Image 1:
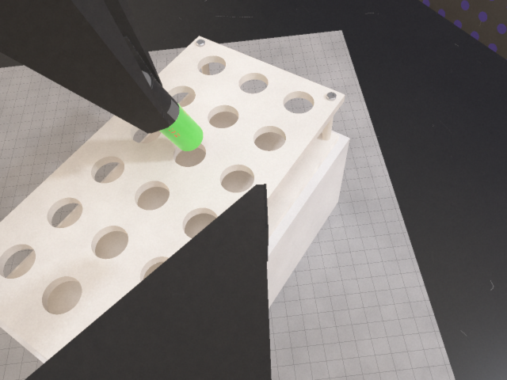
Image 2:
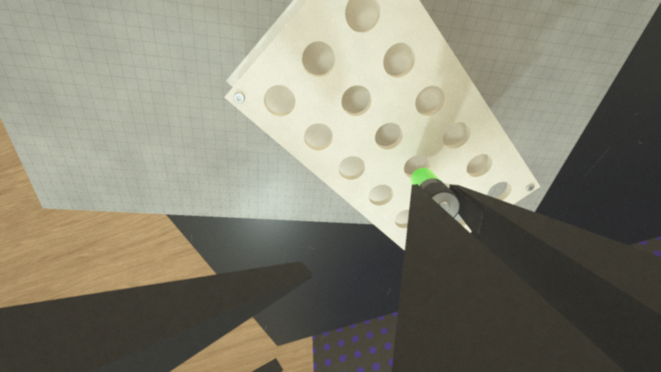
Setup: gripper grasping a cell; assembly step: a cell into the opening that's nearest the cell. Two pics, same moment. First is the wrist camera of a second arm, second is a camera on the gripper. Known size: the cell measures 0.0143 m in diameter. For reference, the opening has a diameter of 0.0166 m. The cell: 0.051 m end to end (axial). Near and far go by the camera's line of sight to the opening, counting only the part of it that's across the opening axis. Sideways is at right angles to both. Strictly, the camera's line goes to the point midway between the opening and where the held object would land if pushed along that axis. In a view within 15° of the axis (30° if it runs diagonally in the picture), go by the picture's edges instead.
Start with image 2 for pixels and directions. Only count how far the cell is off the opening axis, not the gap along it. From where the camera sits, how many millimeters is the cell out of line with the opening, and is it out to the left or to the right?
1.3 mm, to the left

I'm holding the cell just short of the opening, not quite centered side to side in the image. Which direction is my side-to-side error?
Leftward.

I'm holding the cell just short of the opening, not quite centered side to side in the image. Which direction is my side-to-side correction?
Rightward.

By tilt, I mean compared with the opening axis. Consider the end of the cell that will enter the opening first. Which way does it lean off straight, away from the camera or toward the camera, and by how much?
Away from the camera, 20.4°

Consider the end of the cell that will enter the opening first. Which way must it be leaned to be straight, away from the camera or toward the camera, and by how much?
Toward the camera, 20.4°

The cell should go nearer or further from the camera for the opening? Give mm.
Nearer, 1.7 mm.
